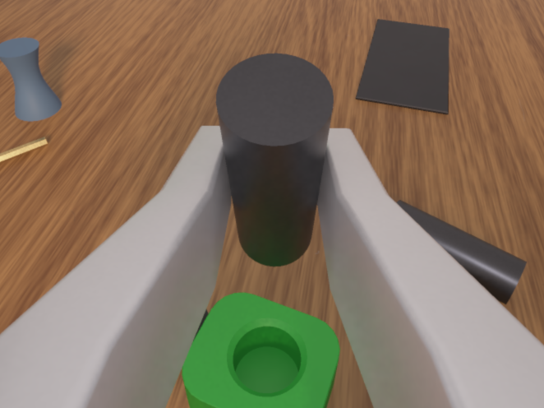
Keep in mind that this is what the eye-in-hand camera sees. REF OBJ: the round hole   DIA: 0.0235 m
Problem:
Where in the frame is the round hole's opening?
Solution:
(267, 354)
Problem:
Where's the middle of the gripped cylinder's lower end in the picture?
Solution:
(275, 230)
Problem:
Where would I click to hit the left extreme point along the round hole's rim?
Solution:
(232, 354)
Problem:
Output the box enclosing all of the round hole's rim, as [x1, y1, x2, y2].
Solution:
[232, 323, 301, 390]
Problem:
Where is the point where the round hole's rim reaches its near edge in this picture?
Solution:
(266, 390)
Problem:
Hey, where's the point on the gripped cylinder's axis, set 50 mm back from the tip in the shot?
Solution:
(274, 120)
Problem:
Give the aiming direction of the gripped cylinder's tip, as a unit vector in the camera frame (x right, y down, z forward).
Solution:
[0.00, 0.55, 0.83]
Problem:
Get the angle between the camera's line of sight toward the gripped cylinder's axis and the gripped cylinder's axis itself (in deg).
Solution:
23°
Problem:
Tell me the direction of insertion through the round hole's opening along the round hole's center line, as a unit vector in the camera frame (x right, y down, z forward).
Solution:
[-0.01, 0.78, 0.63]
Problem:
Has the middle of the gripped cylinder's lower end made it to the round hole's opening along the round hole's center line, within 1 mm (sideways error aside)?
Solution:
No
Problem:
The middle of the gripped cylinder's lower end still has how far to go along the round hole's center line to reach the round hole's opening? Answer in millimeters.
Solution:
61.6 mm
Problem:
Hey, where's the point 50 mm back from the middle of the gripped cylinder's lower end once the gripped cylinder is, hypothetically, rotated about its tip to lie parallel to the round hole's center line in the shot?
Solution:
(278, 66)
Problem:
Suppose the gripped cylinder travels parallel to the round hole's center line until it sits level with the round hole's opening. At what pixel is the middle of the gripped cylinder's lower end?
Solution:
(272, 347)
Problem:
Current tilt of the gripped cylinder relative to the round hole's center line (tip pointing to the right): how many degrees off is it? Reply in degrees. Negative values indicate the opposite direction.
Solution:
+1
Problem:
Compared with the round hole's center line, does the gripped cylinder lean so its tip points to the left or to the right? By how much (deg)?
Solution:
Right, 1°
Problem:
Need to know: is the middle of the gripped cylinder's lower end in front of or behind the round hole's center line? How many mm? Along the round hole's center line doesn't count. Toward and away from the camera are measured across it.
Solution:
Behind, 2.6 mm
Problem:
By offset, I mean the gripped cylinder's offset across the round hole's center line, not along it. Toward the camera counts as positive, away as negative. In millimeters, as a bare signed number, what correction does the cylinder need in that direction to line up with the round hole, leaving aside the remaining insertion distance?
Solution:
2.6
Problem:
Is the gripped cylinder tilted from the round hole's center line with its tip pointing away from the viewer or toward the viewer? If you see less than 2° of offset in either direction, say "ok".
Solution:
Away
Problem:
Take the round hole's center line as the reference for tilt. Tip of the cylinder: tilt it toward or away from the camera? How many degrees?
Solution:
Toward, 18°
